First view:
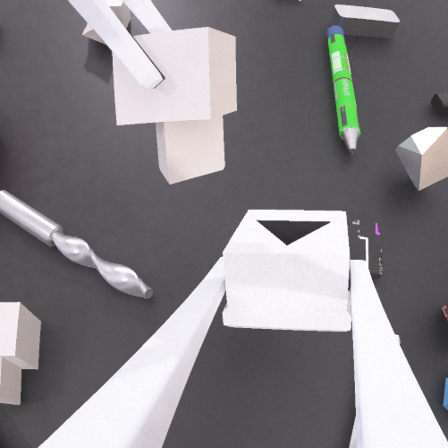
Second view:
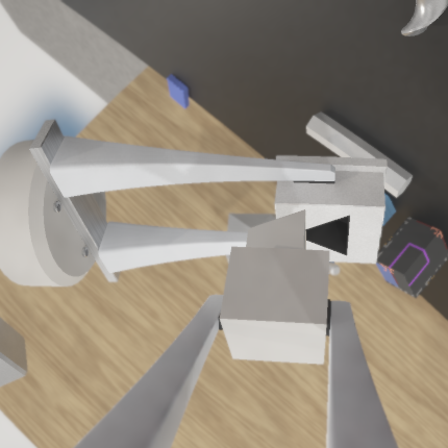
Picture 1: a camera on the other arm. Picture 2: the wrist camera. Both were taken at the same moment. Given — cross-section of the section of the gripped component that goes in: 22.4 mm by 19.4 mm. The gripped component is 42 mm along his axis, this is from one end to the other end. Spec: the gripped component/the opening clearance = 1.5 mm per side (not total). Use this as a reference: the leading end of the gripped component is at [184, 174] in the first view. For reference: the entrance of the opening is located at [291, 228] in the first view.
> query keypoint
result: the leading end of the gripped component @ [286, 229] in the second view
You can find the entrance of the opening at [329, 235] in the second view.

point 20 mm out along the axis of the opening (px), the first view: [291, 170]
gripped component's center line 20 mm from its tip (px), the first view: [180, 109]
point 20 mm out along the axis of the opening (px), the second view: [327, 276]
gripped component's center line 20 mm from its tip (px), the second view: [281, 279]
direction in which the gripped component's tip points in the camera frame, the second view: [0.07, -0.88, 0.47]
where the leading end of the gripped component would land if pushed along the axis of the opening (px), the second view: [291, 181]
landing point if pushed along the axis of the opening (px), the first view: [190, 241]
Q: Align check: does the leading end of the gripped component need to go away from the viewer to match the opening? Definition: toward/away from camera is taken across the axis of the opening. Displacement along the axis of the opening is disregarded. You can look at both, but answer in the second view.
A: yes
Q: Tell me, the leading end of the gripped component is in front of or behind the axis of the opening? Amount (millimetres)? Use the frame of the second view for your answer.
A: 30 mm in front
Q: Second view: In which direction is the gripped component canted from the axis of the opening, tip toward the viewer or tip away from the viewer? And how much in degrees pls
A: 0 deg
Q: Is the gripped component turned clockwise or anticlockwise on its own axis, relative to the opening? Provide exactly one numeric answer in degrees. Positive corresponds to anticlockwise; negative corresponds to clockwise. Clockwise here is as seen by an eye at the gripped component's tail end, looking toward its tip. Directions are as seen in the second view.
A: -1
